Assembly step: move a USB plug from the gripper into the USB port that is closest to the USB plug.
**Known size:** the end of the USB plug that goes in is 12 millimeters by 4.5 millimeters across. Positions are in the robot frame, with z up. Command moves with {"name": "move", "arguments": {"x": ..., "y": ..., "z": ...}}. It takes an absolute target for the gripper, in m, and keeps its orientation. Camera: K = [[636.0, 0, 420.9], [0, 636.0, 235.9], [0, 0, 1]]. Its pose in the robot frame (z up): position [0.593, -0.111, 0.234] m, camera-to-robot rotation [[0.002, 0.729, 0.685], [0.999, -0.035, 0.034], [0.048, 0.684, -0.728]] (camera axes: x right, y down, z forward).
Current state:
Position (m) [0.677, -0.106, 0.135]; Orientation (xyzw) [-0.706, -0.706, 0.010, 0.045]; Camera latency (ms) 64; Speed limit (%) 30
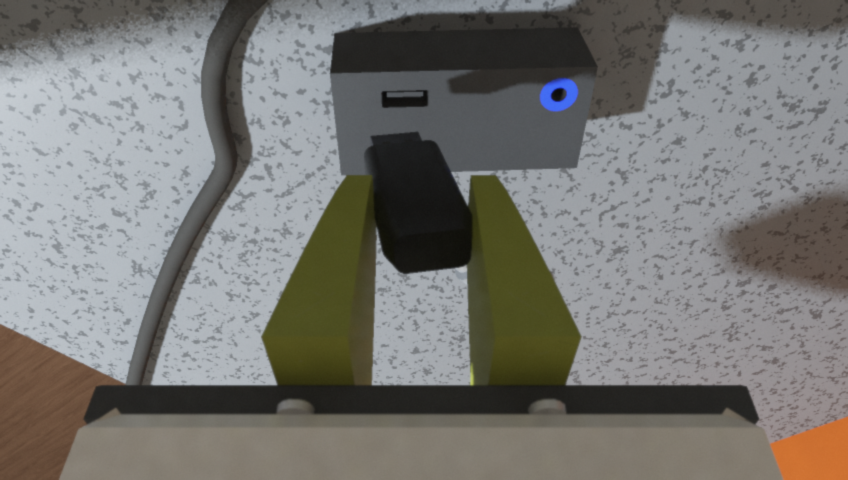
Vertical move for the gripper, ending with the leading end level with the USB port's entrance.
{"name": "move", "arguments": {"x": 0.677, "y": -0.106, "z": 0.117}}

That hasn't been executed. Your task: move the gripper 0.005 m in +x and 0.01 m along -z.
{"name": "move", "arguments": {"x": 0.682, "y": -0.106, "z": 0.125}}

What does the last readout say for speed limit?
30%
